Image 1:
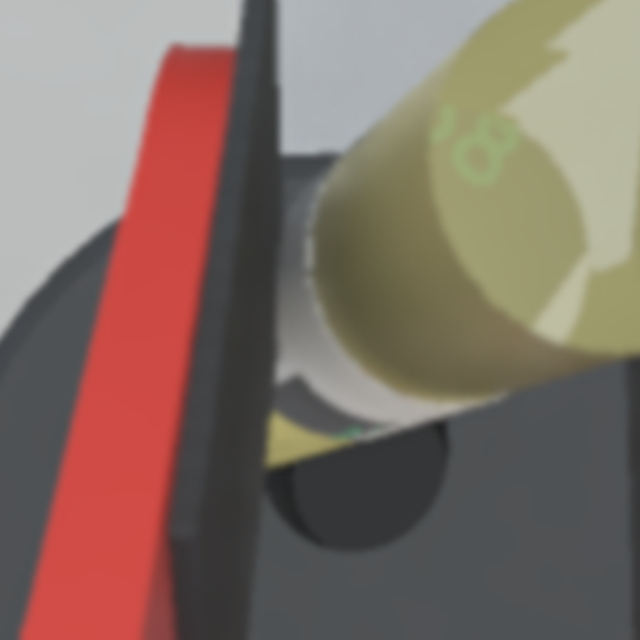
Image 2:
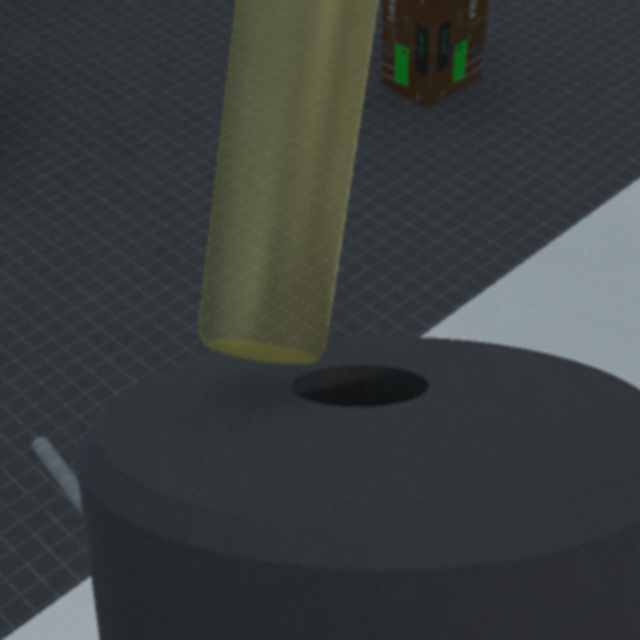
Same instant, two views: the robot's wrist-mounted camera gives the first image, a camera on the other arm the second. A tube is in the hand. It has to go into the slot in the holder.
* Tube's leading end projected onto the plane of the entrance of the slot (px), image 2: (262, 392)
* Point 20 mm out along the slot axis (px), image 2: (357, 136)
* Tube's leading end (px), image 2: (260, 350)
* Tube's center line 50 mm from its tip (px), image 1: (378, 294)
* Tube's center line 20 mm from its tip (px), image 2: (295, 92)
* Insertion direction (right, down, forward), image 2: [0.00, 0.92, 0.40]
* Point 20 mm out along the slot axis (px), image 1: (340, 426)
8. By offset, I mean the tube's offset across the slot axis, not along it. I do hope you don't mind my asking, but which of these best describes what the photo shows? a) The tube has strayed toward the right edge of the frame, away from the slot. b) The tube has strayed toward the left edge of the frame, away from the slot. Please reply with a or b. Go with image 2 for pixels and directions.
b
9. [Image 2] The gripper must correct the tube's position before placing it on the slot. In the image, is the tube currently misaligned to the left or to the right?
To the left
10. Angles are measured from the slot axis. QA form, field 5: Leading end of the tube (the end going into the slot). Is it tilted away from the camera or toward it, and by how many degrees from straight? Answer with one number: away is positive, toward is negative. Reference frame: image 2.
-7°
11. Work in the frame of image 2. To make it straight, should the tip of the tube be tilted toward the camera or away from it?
The tip should be tilted 7° away from the camera.
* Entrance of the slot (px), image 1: (353, 447)
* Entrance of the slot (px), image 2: (360, 384)
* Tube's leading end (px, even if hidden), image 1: (225, 384)
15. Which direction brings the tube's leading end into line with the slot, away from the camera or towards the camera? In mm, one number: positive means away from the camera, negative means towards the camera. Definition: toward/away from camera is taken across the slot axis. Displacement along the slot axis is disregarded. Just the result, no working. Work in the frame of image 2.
1.5
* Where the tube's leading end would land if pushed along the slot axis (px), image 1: (230, 389)
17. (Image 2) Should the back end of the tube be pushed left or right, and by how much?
Left, 10°
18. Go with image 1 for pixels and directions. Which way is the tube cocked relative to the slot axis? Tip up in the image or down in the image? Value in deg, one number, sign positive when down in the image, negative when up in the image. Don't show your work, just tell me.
0
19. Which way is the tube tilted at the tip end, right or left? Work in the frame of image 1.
Left
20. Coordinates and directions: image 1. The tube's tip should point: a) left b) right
b
